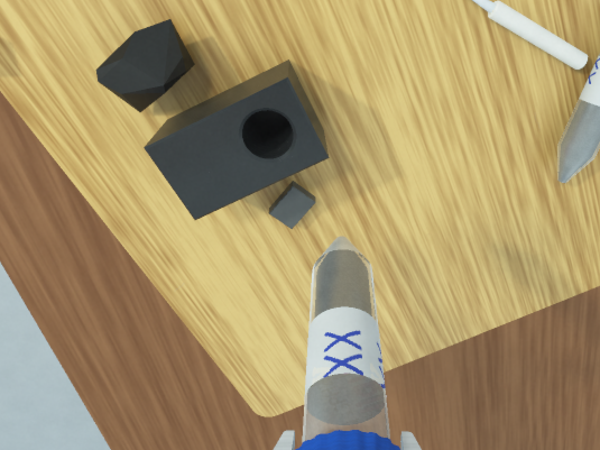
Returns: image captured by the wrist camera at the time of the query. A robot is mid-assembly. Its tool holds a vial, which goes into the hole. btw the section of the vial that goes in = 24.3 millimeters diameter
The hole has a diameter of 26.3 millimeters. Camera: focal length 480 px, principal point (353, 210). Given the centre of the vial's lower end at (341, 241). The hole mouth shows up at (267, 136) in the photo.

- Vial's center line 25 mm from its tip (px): (342, 278)
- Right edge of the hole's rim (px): (293, 135)
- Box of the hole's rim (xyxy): [242, 111, 293, 159]
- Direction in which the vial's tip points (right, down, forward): [-0.03, -0.53, 0.85]
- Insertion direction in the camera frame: [-0.11, -0.45, 0.89]
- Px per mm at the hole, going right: 2.0
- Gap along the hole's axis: 60.5 mm
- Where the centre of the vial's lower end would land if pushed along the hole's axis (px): (331, 186)

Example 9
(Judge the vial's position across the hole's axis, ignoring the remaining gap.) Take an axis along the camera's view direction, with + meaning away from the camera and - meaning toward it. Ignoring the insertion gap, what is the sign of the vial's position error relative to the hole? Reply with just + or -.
+

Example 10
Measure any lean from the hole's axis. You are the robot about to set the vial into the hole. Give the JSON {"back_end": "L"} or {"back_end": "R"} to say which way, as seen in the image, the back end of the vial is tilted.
{"back_end": "L"}

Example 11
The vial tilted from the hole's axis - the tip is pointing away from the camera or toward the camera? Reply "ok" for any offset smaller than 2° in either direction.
Toward

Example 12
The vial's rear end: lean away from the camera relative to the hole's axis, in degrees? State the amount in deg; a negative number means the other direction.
+5.6
